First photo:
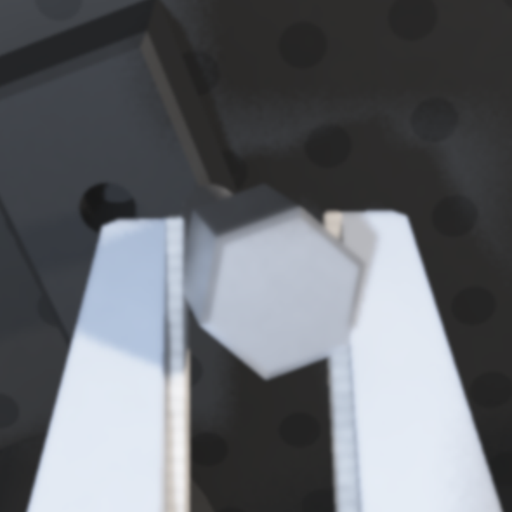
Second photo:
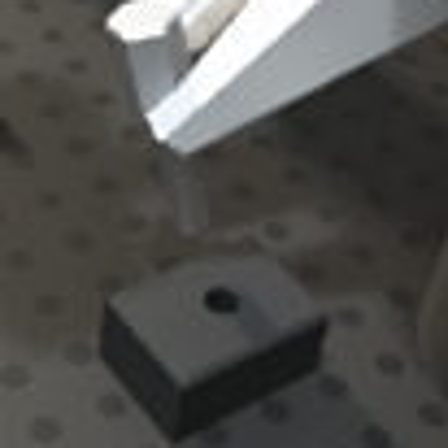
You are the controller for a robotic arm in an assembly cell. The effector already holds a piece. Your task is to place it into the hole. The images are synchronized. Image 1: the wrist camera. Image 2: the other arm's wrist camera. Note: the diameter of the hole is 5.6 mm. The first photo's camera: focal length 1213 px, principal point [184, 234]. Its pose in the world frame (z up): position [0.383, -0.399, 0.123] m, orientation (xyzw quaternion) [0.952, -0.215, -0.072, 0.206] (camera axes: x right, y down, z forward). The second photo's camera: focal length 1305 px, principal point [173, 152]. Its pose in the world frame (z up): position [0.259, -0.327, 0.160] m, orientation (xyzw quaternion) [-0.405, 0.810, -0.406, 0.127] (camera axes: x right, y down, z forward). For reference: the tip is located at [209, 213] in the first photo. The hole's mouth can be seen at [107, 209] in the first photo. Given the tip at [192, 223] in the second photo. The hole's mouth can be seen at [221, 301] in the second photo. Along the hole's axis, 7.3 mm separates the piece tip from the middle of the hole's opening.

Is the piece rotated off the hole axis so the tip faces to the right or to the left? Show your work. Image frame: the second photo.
Tip at [192, 223]
30 mm back along its center line: [153, 63]
If it were straight, that would be at [220, 70]
The difference has a component of 67.3 px to the left
At about 7.01 px/mm, that's 67.3 / 7.01 = 9.6 mm
Its rear end leans asin(9.6 / 30) = 19° that way, so its tip points to the right
Answer: right

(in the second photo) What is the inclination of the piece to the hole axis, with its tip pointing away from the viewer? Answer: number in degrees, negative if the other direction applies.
-1

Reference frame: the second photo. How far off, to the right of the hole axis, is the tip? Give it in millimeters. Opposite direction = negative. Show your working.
Tip at [192, 223], hole at [221, 301]
Gap along the axis ≈ 7.3 mm
Pushed straight in, it lands at [186, 256]
Its miss has a component of 42.6 px to the left
Scale that way ≈ 6.36 px/mm
Offset = 42.6 / 6.36 = 6.7 mm
Answer: -6.7

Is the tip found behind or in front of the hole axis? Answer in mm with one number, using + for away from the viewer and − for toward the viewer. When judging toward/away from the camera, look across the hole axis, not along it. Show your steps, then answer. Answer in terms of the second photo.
The second photo: tip at [192, 223], hole at [221, 301]
The first photo: tip at [209, 213], hole at [107, 209]
Let g be the gap along the axis, d the offset away from the second photo's camera, and s the offset to the right in the second photo
s ≈ -6.7 mm
In the second photo it looks 10.9 mm out along the axis: 0.7 g + 0.72 d + 0.02 s = 10.9
In the first photo it looks 9.1 mm across the axis (right is positive): 0.99 d - 0.14 s = 9.1
Solving: g = 7.3 mm, d = 8.2 mm
Answer: 8.2

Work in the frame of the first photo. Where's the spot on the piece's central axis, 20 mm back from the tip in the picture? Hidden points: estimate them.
[241, 248]

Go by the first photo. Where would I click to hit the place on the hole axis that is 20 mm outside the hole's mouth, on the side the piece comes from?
[82, 307]

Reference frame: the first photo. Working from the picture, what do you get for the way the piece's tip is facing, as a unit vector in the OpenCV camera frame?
[-0.10, -0.14, 0.98]

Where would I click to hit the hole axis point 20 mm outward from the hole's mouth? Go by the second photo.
[241, 206]

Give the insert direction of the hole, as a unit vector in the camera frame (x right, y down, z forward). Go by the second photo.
[-0.12, 0.76, 0.64]

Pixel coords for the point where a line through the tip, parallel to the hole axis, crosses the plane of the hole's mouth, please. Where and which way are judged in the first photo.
[212, 182]

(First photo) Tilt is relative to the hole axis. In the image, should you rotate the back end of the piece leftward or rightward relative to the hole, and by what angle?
Leftward, 5°
